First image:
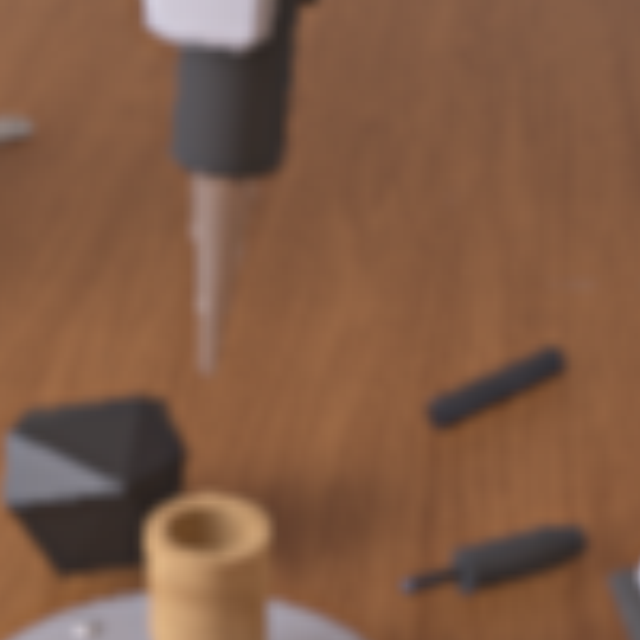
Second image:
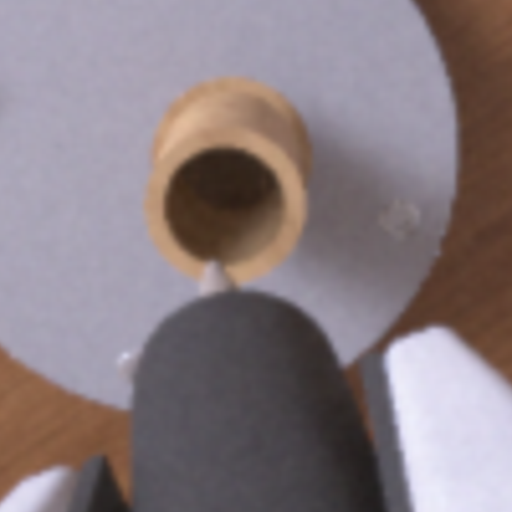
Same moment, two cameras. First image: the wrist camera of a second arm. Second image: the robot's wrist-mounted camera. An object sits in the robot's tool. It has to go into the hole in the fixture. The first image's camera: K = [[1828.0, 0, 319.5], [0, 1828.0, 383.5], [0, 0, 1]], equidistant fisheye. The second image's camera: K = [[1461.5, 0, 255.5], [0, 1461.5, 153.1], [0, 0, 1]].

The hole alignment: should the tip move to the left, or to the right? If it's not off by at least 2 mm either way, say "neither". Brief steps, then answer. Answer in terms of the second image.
Tip at [214, 270], hole at [224, 206]
Gap along the axis ≈ 30.5 mm
Pushed straight in, it lands at [223, 212]
Its miss has a component of 1.1 px to the left
Scale that way ≈ 7.68 px/mm
Offset = 1.1 / 7.68 = 0.1 mm
Answer: neither
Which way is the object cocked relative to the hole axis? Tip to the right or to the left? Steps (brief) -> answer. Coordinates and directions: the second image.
Tip at [214, 270]
50 mm back along its center line: [249, 452]
If it were straight, that would be at [189, 433]
The difference has a component of 59.6 px to the right
At about 13.13 px/mm, that's 59.6 / 13.13 = 4.5 mm
Its rear end leans asin(4.5 / 50) = 5° that way, so its tip points to the left
Answer: left
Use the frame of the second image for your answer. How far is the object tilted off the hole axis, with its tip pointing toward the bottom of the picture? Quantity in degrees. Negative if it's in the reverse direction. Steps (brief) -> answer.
Tip at [214, 270]
50 mm back along its center line: [249, 452]
If it were straight, that would be at [189, 433]
The difference has a component of 19.7 px toward the bottom of the picture
At about 12.51 px/mm, that's 19.7 / 12.51 = 1.6 mm
Its rear end leans asin(1.6 / 50) = 2° that way, so its tip points toward the top of the picture
Answer: -2
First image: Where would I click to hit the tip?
[209, 372]
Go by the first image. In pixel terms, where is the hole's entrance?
[208, 528]
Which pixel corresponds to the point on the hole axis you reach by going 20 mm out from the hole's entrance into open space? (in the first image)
[207, 426]
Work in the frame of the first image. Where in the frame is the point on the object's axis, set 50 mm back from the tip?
[234, 77]
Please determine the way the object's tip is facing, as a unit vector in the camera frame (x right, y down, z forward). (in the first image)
[-0.10, 0.90, 0.42]
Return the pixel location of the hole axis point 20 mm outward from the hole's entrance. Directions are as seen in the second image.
[219, 241]
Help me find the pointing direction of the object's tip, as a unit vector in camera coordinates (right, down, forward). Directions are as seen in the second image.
[-0.08, -0.20, 0.98]
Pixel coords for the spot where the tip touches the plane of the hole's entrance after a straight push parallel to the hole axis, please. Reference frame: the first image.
[211, 530]
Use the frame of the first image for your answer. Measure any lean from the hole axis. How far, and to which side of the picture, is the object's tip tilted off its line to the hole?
5° to the left
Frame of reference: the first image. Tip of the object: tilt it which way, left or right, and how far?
5° to the right
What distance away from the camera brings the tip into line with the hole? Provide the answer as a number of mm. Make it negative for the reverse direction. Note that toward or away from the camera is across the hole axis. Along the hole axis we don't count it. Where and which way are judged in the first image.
0.6
